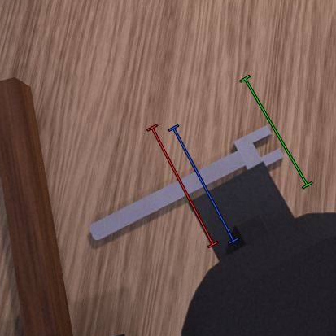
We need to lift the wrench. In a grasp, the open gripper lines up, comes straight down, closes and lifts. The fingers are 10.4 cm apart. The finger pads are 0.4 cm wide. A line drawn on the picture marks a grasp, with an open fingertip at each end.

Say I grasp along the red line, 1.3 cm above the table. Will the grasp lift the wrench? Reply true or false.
false
